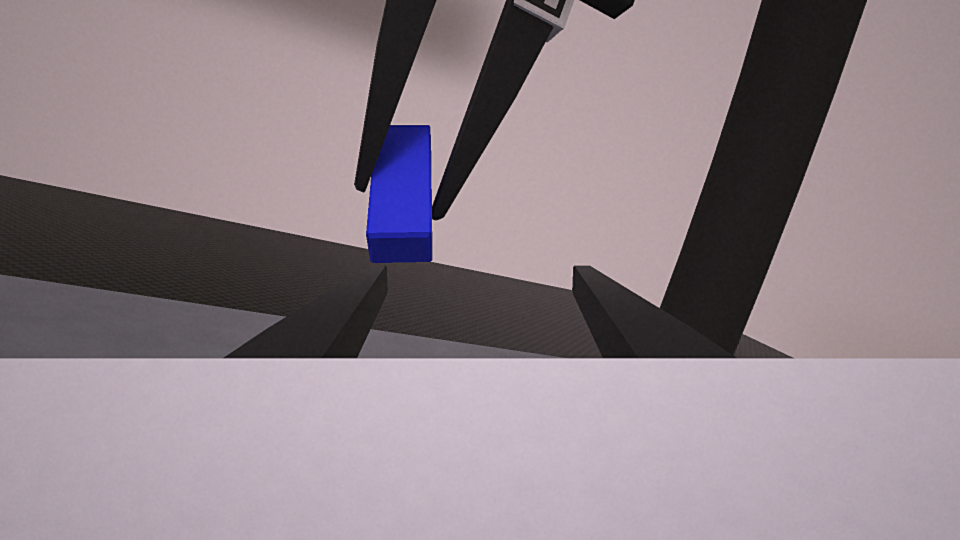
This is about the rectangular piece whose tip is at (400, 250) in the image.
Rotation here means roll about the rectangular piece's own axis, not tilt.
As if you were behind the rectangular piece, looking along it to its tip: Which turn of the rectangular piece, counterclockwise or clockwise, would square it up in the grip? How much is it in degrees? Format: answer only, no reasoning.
23.1° counterclockwise
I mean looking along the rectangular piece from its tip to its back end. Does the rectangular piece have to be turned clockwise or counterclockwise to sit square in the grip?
Clockwise
